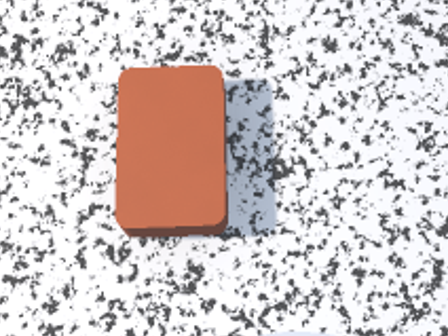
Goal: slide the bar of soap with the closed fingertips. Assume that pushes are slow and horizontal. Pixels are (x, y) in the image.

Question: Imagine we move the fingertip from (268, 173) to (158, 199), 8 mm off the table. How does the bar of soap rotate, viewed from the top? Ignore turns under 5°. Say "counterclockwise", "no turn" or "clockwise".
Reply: clockwise
